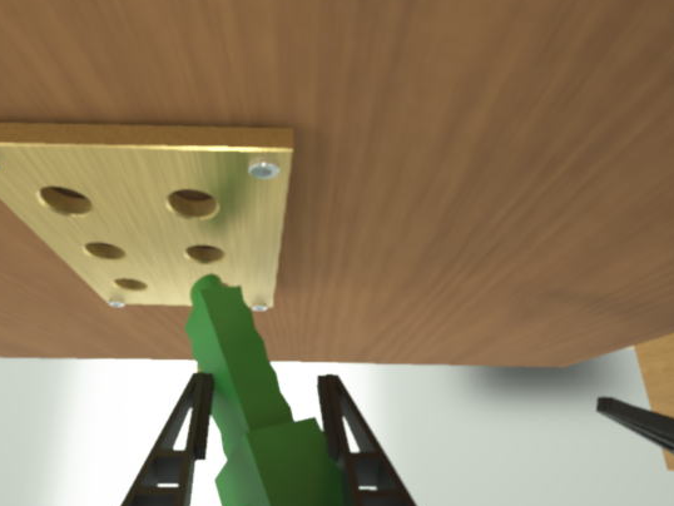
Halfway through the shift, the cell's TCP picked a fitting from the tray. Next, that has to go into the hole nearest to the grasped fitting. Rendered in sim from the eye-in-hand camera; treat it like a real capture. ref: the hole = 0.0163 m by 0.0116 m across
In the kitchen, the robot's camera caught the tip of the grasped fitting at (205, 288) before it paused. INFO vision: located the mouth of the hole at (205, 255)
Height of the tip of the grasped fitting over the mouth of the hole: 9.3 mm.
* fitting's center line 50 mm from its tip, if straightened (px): (192, 475)
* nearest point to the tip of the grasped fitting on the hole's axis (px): (203, 285)
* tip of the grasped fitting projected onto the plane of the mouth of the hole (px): (207, 258)
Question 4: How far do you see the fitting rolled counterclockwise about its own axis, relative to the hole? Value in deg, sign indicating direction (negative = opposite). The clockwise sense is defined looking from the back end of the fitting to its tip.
-22
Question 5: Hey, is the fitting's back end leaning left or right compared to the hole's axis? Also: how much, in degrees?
right, 20 degrees
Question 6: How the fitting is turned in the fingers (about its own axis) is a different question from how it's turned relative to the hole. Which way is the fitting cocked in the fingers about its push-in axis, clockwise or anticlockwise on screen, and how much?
clockwise, 19°
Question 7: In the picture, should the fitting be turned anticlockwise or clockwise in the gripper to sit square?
anticlockwise
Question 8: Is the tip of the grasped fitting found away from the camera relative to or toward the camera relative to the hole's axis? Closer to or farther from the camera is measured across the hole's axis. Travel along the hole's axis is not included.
away
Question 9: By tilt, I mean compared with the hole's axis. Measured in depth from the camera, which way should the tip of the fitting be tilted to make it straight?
Toward the camera
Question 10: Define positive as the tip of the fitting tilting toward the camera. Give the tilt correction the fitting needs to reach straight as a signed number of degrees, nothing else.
20
